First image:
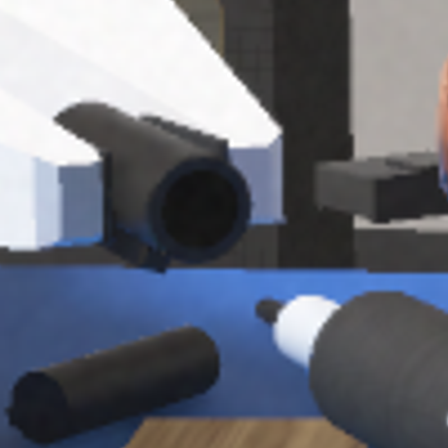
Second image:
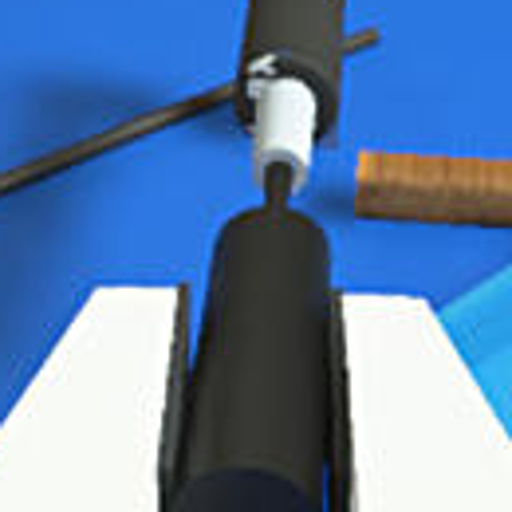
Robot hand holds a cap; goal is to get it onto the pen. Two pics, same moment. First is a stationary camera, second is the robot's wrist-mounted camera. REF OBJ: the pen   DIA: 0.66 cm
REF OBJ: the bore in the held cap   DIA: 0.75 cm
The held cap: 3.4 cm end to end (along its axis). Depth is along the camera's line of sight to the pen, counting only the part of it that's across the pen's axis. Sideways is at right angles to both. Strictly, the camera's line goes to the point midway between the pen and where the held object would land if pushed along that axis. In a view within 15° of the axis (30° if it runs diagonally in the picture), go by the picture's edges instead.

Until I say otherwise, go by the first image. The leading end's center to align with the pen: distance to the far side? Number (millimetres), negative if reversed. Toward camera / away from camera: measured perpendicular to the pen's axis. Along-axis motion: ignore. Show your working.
The first image: leading end at (200, 209), pen at (265, 308)
The second image: leading end at (272, 254), pen at (274, 224)
Let g be the gap along the axis, d the offset away from the first image's camera, and s the offset downward in the first image
s ≈ -5.6 mm
In the first image it looks 9.5 mm out along the axis: 0.39 g - 0.92 d - 0.02 s = 9.5
In the second image it looks 2.6 mm out along the axis: 0.53 g + 0.45 d + 0.72 s = 2.6
Solving: g = 15.6 mm, d = -3.6 mm
So: 3.6
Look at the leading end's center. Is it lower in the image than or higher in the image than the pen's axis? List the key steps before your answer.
Leading end at (200, 209), pen at (265, 308)
Gap along the axis ≈ 15.5 mm
Pushed straight on, it lands at (259, 235)
Its miss has a component of 63.7 px toward the top of the picture
Scale that way ≈ 11.41 px/mm
Offset = 63.7 / 11.41 = 5.6 mm
So: higher
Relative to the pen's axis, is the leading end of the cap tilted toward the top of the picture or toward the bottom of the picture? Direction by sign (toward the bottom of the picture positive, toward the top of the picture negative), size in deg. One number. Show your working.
Leading end at (200, 209)
20 mm back along its center line: (132, 174)
If it were straight, that would be at (131, 179)
The difference has a component of 5.3 px toward the top of the picture
At about 10.29 px/mm, that's 5.3 / 10.29 = 0.5 mm
Its rear end leans asin(0.5 / 20) = 1° that way, so its leading end points toward the bottom of the picture
So: 1
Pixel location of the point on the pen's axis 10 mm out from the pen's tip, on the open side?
(226, 289)
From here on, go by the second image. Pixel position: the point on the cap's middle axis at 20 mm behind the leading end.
(257, 395)
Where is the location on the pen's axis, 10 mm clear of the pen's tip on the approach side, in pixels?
(269, 281)
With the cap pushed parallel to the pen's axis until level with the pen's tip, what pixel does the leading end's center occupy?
(280, 166)
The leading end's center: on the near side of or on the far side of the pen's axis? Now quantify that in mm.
6.6 mm to the near side
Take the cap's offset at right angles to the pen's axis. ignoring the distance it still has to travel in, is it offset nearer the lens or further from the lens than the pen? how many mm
nearer the lens, 6.6 mm
